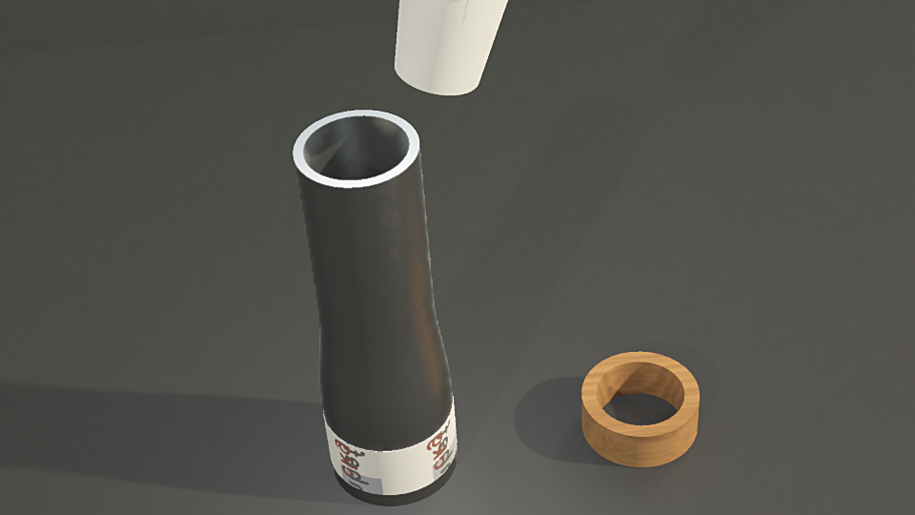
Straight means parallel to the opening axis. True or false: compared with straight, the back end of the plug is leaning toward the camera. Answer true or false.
false
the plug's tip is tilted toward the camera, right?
yes
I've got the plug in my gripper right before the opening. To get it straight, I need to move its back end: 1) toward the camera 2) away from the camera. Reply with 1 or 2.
1
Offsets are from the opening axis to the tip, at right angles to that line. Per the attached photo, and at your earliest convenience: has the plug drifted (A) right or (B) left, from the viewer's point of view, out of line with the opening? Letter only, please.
A
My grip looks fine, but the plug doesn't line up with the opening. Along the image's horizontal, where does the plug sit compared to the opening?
To the right of it.
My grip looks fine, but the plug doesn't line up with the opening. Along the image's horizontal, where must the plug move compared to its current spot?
To the left of it.
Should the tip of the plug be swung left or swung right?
It should be swung right.
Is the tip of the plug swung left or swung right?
It's swung left.
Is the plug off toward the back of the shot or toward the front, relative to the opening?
Toward the back
